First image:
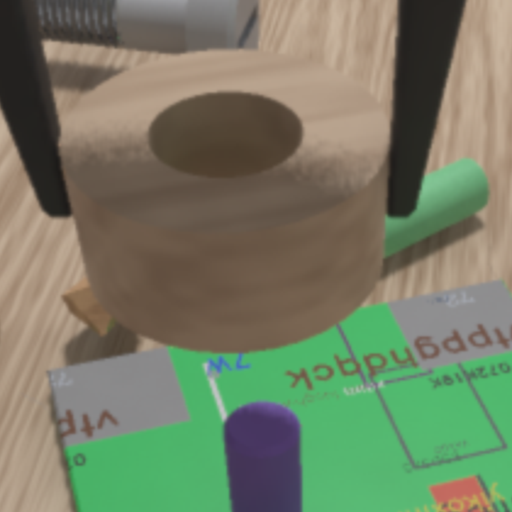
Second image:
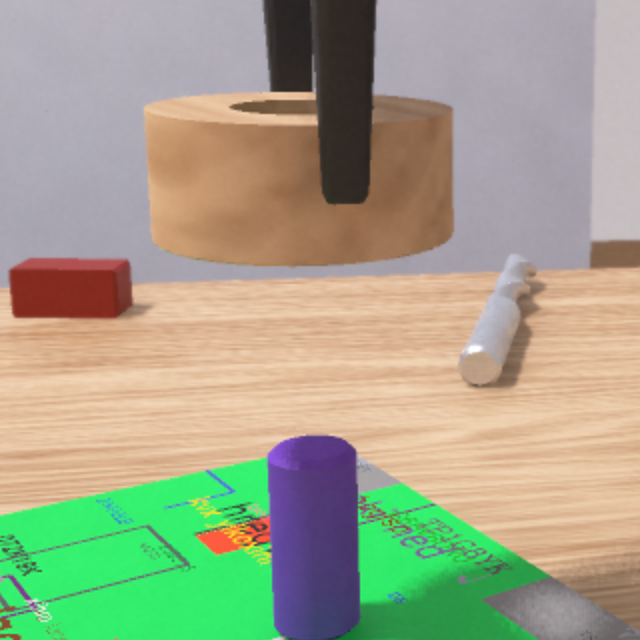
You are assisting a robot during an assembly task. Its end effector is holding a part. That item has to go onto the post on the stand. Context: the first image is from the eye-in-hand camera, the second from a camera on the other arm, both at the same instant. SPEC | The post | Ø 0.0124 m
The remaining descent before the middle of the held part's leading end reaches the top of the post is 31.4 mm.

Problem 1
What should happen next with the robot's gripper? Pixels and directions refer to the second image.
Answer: It's lined up and straight, so guide it straight on.
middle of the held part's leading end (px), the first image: [235, 255]
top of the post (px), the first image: [261, 424]
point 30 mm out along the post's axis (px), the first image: [251, 264]
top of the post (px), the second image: [312, 447]
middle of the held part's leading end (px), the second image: [306, 234]
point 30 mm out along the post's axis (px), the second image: [305, 241]
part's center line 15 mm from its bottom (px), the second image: [303, 123]
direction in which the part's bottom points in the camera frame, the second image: [-0.03, 0.97, 0.24]
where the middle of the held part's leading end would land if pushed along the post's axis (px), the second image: [313, 452]
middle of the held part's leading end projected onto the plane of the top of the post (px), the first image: [248, 423]
